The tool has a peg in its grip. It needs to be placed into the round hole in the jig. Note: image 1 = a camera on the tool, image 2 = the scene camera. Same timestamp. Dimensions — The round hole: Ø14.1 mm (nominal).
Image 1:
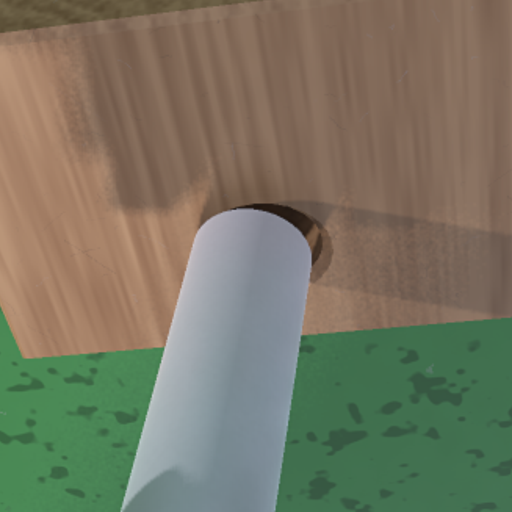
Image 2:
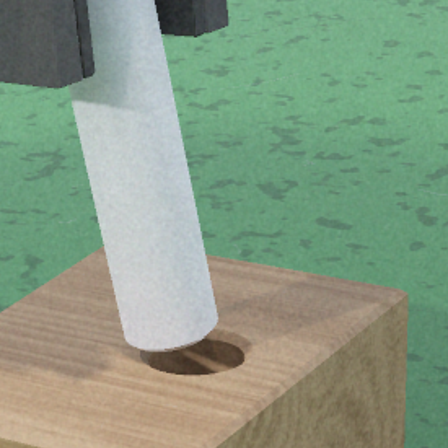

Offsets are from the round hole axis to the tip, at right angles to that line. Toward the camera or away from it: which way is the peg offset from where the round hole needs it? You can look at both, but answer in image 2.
Away
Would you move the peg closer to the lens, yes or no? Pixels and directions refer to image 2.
Yes
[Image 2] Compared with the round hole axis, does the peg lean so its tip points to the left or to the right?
right
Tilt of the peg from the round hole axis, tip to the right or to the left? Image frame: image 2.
right
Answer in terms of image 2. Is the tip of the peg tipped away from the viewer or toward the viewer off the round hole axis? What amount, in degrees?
away, 3 deg
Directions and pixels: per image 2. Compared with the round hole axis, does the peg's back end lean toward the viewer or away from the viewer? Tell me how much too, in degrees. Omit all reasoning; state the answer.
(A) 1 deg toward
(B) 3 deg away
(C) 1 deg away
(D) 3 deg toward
D
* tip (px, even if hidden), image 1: (253, 249)
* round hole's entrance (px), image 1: (263, 252)
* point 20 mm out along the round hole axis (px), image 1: (265, 389)
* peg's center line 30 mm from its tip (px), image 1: (210, 455)
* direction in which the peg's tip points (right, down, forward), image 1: [0.17, -0.59, 0.79]
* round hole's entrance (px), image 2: (196, 351)
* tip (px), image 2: (172, 331)
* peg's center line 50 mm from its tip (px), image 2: (104, 12)
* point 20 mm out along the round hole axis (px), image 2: (193, 224)
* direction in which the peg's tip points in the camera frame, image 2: [0.27, 0.83, 0.49]
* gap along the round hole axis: 2.7 mm
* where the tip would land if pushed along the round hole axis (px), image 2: (172, 348)
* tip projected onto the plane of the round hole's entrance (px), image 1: (253, 232)
